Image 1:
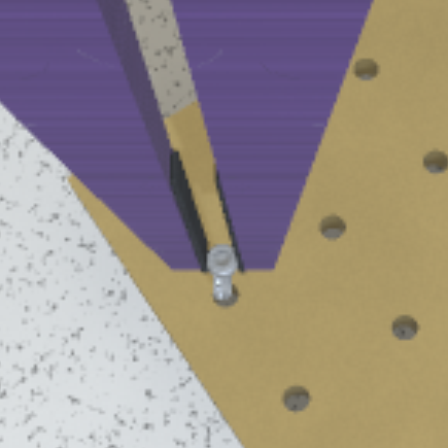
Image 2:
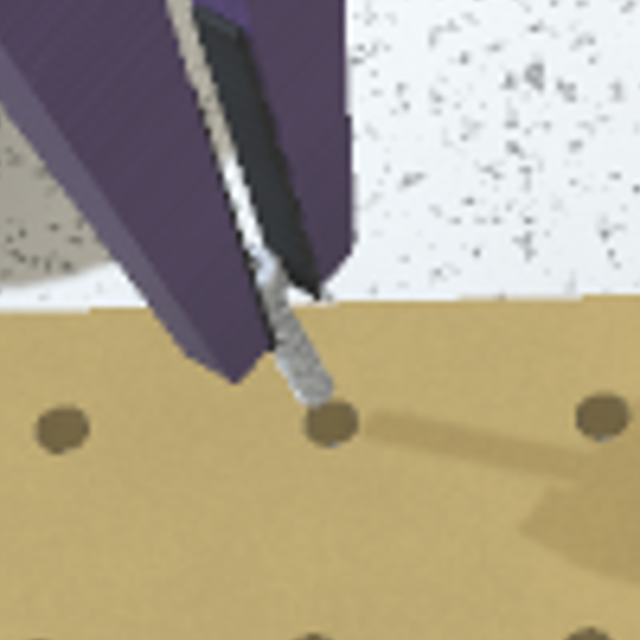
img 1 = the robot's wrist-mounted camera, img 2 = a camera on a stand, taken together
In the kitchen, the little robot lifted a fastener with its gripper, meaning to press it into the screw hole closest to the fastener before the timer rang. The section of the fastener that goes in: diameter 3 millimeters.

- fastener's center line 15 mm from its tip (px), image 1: (222,265)
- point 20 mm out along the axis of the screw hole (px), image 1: (211,251)
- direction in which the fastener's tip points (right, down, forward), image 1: [-0.11, 0.23, 0.97]
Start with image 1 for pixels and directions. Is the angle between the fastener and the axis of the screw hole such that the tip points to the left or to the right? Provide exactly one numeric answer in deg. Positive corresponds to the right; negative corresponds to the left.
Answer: -5
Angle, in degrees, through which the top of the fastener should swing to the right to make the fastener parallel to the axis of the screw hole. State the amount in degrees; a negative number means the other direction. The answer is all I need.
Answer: -5
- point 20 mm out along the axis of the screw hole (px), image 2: (286,278)
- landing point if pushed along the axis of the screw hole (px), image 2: (324,417)
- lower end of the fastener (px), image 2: (316,391)
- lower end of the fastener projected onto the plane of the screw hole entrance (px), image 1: (224,299)
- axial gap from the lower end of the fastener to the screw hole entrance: 4 mm
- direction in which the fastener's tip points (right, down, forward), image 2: [0.19, 0.46, 0.87]
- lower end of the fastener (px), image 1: (222,291)
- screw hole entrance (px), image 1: (225,294)
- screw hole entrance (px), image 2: (331,422)
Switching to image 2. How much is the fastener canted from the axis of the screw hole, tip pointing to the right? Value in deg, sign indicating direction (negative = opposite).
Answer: 7
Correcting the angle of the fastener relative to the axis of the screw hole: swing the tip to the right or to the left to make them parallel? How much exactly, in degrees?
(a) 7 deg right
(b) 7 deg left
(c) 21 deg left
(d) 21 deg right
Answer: b
